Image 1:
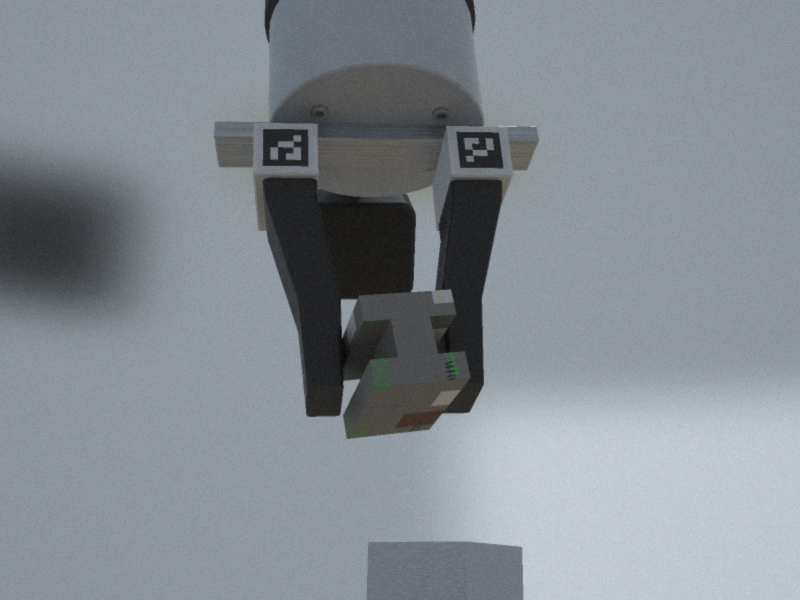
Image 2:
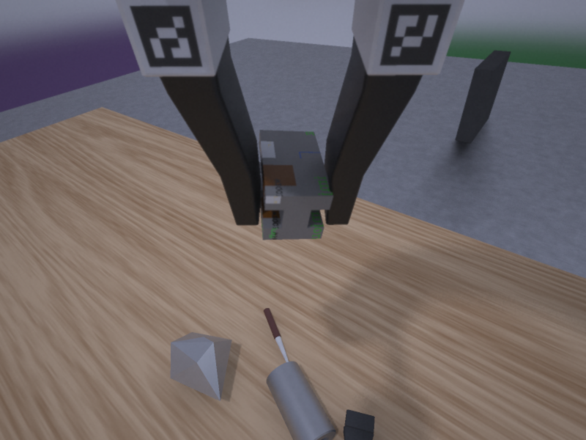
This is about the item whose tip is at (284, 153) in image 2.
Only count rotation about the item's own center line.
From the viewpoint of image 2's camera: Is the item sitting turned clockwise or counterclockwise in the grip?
clockwise

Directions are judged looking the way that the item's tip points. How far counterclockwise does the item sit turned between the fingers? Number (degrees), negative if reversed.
-7.0

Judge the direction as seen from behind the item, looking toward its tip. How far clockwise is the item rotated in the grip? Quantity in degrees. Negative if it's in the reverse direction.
7.0
